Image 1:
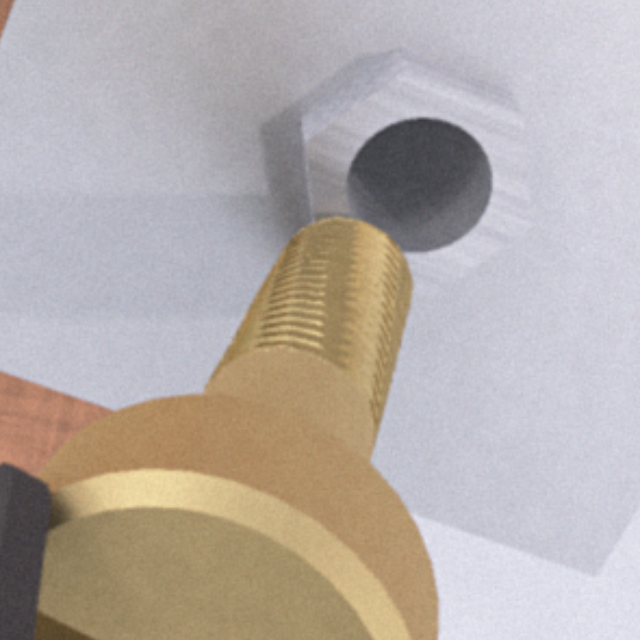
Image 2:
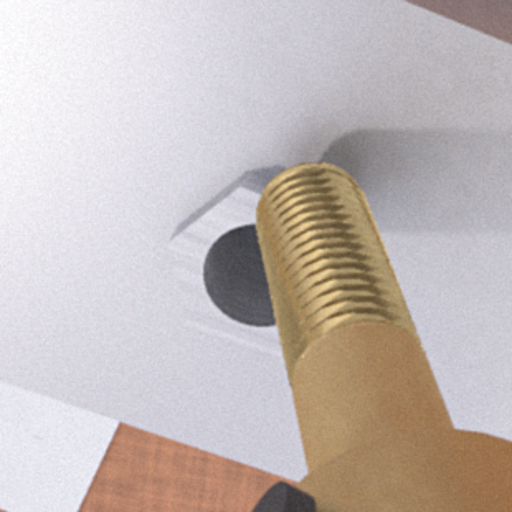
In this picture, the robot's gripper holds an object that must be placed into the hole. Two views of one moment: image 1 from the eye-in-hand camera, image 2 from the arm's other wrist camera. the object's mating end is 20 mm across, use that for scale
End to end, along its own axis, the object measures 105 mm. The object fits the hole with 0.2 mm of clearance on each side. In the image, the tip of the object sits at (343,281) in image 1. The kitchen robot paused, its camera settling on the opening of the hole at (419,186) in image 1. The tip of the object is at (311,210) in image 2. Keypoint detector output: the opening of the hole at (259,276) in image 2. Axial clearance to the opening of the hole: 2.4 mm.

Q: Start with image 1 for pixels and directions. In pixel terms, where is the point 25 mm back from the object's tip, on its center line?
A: (319,343)

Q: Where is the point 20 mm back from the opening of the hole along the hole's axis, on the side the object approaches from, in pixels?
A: (440,247)

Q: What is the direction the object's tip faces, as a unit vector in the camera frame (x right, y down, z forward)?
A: [0.21, -0.26, 0.94]

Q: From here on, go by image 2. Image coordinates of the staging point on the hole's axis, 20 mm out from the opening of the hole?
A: (243,323)

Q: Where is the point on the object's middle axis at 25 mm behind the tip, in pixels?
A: (332,282)

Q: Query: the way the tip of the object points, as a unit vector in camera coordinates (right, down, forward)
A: [-0.22, -0.50, 0.84]

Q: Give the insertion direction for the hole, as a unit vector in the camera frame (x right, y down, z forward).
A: [-0.01, -0.39, 0.92]

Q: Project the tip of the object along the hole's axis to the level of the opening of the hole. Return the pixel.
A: (312,206)

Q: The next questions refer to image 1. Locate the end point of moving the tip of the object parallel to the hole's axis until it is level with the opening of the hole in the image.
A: (342,274)

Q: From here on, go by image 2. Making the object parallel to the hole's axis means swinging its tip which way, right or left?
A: Right

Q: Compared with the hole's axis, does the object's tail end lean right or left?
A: Right

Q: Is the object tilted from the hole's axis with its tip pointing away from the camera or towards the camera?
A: Towards

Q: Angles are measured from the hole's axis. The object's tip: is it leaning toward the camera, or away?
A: toward

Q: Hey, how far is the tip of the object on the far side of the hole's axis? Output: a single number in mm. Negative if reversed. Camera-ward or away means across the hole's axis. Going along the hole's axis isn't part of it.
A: -16.1

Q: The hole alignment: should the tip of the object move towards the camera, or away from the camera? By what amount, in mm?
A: 16.1 mm away
